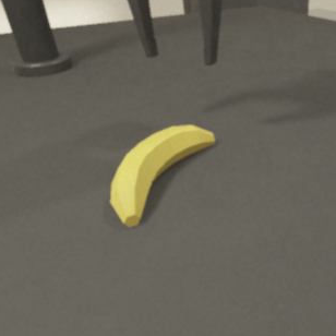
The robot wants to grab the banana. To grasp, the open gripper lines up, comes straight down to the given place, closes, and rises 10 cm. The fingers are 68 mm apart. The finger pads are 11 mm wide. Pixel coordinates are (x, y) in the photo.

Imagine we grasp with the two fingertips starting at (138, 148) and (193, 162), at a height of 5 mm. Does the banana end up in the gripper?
Yes.
